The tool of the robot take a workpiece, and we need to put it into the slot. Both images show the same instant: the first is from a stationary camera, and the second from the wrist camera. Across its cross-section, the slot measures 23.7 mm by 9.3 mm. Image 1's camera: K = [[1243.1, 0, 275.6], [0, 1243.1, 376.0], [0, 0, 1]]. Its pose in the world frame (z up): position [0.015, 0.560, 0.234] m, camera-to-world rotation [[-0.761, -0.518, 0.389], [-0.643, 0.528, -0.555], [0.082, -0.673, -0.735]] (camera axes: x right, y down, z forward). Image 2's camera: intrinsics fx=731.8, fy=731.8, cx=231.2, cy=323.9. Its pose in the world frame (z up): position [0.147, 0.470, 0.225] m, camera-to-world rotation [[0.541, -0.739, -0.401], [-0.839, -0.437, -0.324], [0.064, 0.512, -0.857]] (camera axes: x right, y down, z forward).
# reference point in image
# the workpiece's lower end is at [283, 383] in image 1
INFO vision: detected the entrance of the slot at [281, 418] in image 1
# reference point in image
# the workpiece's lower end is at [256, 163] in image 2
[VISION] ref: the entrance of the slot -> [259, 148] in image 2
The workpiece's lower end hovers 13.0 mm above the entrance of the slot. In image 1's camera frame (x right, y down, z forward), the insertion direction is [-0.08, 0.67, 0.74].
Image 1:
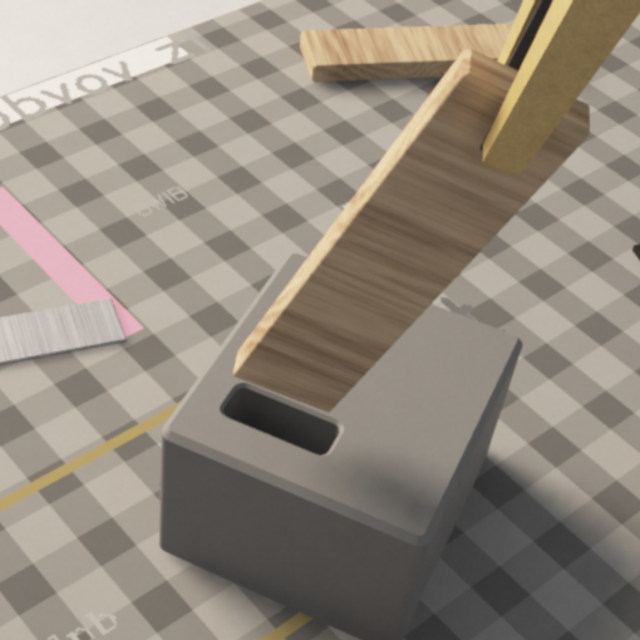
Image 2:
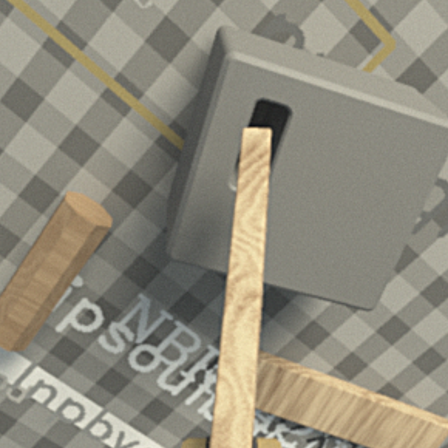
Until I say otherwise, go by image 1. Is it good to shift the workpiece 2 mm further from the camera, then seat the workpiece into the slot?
Not yet. Swing the workpiece's tail end 20° to the left and 9° further from the camera, pivoting on its leading end. Twist it 18° clockwise, as seen from its tail end. Then make that move, and push it straight in.
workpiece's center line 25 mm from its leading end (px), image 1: [338, 317]
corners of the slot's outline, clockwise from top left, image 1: [239, 382], [343, 424], [325, 455], [219, 412]
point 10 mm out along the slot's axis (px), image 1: [285, 385]
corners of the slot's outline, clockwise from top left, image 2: [257, 98], [292, 109], [261, 195], [228, 186]
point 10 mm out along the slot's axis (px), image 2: [263, 161]
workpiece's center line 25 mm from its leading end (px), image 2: [250, 235]
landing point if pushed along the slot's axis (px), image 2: [251, 146]
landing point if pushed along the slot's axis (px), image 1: [277, 425]
